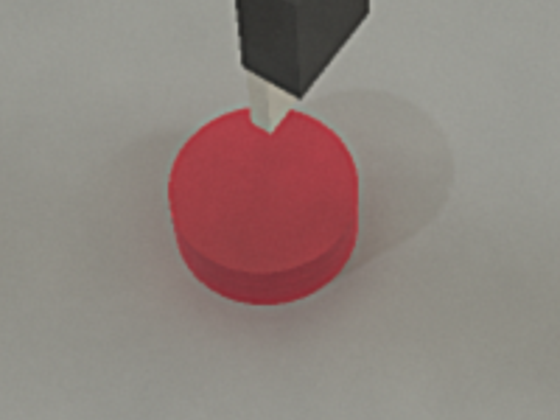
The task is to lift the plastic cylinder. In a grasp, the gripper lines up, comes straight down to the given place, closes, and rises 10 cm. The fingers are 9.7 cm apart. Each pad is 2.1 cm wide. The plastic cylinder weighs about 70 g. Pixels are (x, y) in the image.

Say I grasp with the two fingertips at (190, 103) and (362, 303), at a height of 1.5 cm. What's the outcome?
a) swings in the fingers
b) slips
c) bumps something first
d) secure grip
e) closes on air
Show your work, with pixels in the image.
Way in: clear.
The fingers overlap it by 1.0 cm from their tips.
Width at the pads: 6.2 cm
Once gripped, the pads press on it head-on.
Weight: about 70 g
Center of mass: (265, 205), 0.3 cm horizontally from the middle of where it's gripped
The pads can hold that.
Answer: d
